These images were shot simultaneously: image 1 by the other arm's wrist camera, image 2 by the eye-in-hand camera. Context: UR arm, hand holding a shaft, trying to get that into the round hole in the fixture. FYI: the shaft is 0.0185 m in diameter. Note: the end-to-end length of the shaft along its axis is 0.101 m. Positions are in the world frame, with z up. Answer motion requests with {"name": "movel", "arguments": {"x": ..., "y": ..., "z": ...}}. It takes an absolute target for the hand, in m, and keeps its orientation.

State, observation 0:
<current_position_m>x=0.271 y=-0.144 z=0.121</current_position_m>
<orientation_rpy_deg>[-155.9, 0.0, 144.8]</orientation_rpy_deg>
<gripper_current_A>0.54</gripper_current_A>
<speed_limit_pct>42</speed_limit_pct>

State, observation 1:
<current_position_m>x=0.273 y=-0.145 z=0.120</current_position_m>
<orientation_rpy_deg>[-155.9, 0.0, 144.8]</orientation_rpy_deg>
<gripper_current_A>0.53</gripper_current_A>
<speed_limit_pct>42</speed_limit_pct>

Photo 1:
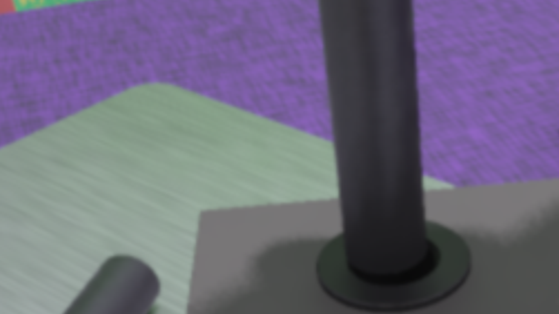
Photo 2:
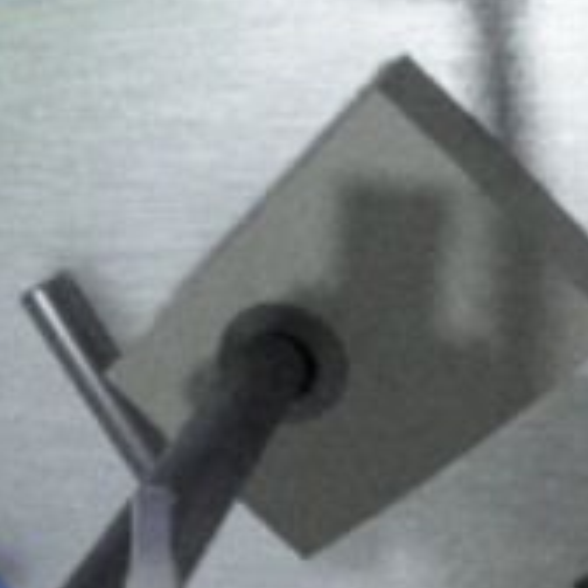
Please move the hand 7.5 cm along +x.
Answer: {"name": "movel", "arguments": {"x": 0.348, "y": -0.145, "z": 0.120}}
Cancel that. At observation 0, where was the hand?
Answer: x=0.271 y=-0.144 z=0.121
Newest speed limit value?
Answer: 42%
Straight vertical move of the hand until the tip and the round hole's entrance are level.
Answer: {"name": "movel", "arguments": {"x": 0.273, "y": -0.145, "z": 0.120}}
